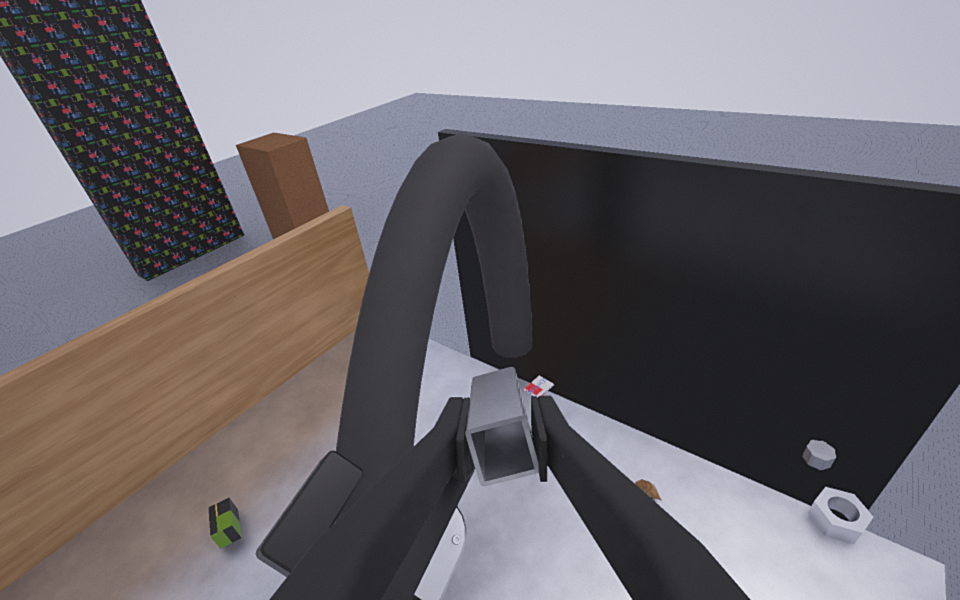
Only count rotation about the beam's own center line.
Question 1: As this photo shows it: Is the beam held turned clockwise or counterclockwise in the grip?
counterclockwise

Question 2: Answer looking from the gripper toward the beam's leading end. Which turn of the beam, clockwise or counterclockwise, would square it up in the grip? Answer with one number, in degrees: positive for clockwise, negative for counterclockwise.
14

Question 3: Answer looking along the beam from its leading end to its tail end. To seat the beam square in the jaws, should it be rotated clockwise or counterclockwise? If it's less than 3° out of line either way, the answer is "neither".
counterclockwise
